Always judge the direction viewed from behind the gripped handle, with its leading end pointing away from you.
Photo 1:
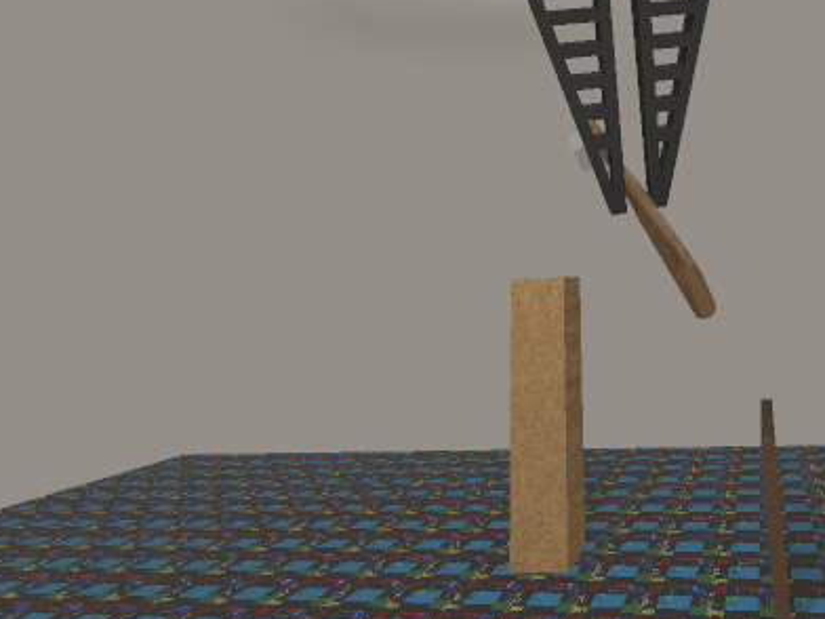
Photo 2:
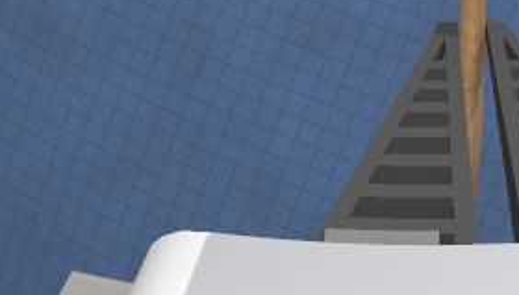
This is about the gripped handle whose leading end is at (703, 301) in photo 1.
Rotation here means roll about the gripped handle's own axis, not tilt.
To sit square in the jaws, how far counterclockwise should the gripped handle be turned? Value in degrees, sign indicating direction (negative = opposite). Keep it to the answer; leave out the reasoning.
19
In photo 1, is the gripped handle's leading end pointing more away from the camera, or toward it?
toward
